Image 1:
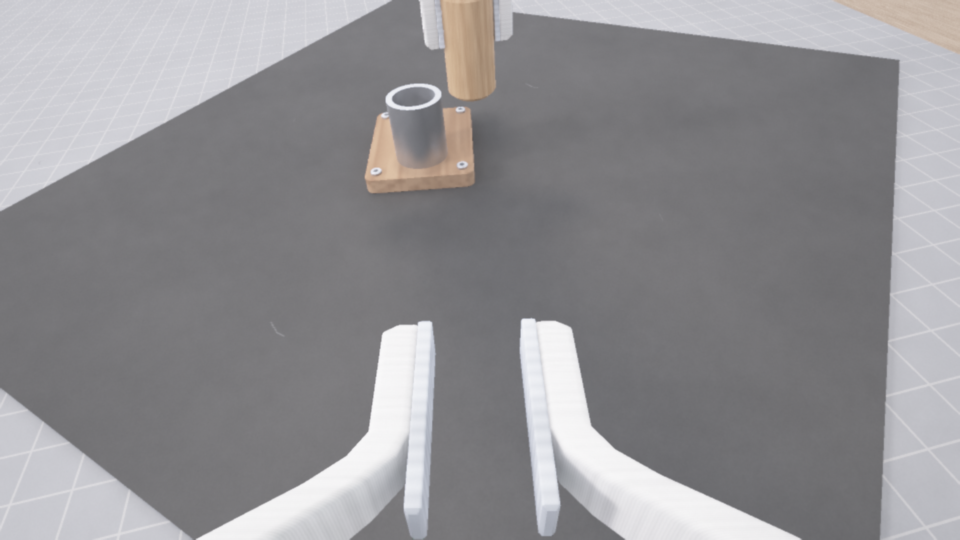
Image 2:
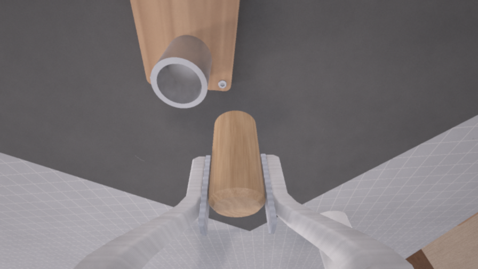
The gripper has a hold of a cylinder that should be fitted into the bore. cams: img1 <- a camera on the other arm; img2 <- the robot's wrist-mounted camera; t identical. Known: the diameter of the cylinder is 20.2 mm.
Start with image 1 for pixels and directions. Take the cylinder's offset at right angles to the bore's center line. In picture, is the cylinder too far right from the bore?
Yes
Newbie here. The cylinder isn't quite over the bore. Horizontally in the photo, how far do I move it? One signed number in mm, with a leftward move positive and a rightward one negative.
+26.3 mm
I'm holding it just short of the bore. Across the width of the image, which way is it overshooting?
To the right.
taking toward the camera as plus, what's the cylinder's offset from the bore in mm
+16.6 mm
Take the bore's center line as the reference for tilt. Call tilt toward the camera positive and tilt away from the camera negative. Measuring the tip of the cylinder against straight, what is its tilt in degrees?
-3°
